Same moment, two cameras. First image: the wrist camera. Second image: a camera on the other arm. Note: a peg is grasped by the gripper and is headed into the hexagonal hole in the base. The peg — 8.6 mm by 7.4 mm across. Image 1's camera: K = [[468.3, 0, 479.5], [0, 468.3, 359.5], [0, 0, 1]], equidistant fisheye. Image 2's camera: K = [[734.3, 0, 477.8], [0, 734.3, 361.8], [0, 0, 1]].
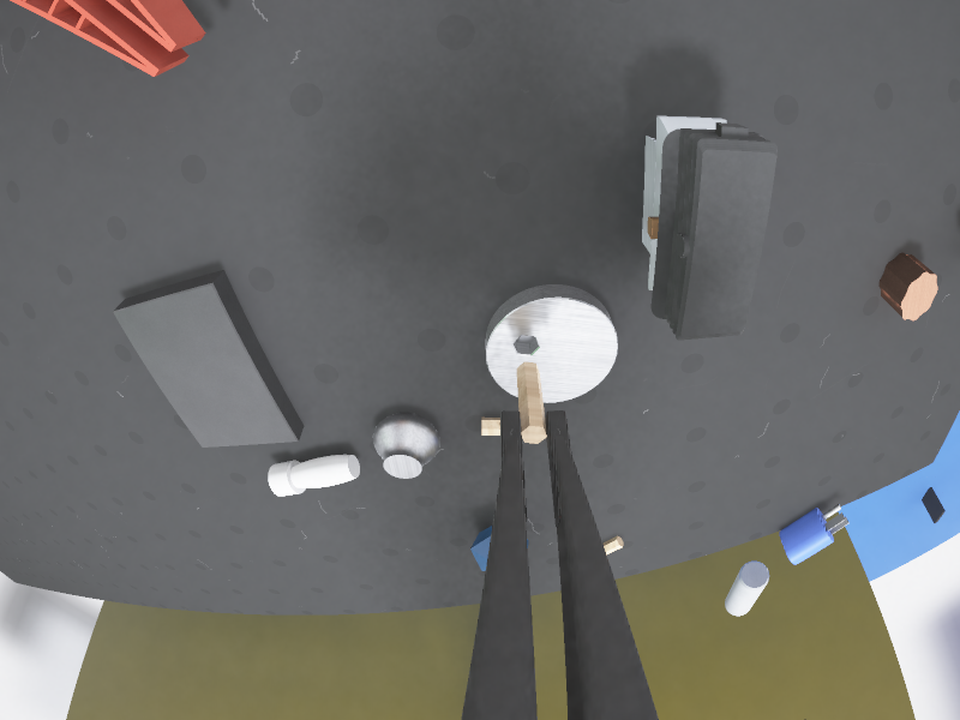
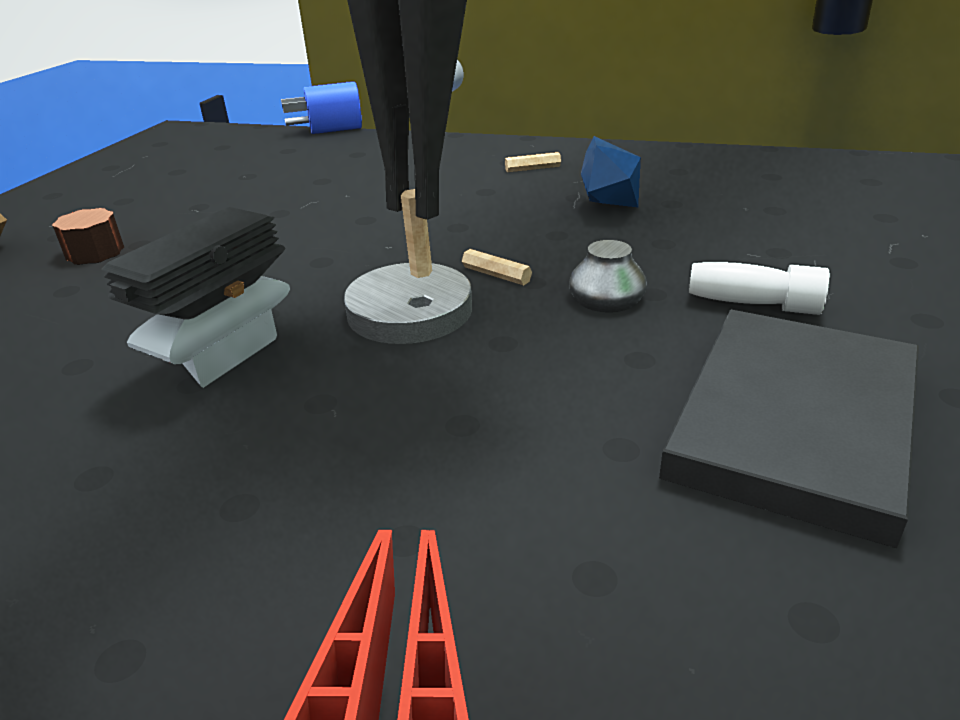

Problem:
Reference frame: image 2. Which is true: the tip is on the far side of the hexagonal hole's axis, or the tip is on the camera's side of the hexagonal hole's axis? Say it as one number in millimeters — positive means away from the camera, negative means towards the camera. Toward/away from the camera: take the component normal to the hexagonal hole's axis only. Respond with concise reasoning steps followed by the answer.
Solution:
Image 2: tip at [421, 272], hexagonal hole at [420, 301]
Image 1: tip at [528, 370], hexagonal hole at [526, 345]
Let g be the gap along the axis, d the offset away from image 2's camera, and s the offset to the right in image 2
s ≈ 1.6 mm
In image 2 it looks 11.0 mm out along the axis: 0.88 g + 0.47 d = 11.0
In image 1 it looks -0.5 mm across the axis (right is positive): 0.56 d - 0.83 s = -0.5
Solving: g = 11.7 mm, d = 1.5 mm
Answer: +1.5
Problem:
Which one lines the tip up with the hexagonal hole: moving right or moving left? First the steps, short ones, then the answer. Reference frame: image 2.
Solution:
Tip at [421, 272], hexagonal hole at [420, 301]
Gap along the axis ≈ 11.6 mm
Pushed straight in, it lands at [424, 299]
Its miss has a component of 4.1 px right
Scale that way ≈ 2.53 px/mm
Offset = 4.1 / 2.53 = 1.6 mm
Answer: left
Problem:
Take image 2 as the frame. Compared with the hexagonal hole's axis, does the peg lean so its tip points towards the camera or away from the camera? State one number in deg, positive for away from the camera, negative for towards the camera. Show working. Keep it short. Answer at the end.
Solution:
If it were straight, the peg would be seen about 64° from end-on
It's seen about 61° from end-on
Its rear end leans 64 - 61 = 3° towards the camera, so its tip points away from the camera
Answer: +3
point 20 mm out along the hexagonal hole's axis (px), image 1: [530, 381]
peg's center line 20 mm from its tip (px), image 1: [531, 407]
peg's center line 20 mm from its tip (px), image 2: [416, 225]
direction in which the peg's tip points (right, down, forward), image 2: [0.05, 0.80, 0.60]
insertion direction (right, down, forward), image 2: [0.04, 0.83, 0.55]
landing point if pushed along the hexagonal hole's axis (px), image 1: [525, 350]
